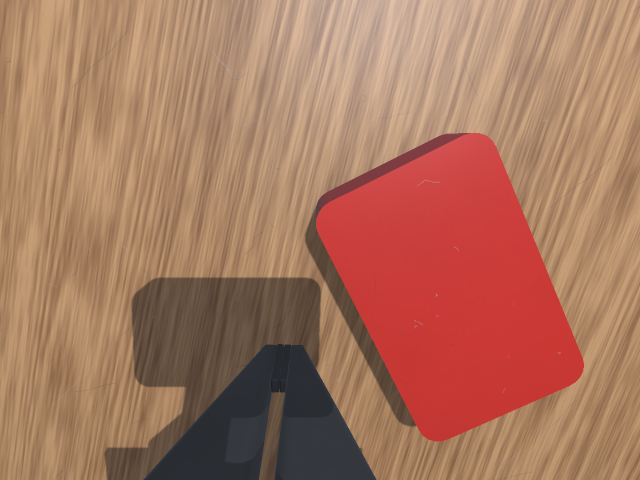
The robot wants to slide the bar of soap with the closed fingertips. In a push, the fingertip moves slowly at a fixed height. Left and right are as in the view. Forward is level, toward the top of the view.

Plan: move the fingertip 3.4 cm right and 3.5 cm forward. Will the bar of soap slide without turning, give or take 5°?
No.

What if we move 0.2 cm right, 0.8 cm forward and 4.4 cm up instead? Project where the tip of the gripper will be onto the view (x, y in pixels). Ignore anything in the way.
(280, 394)
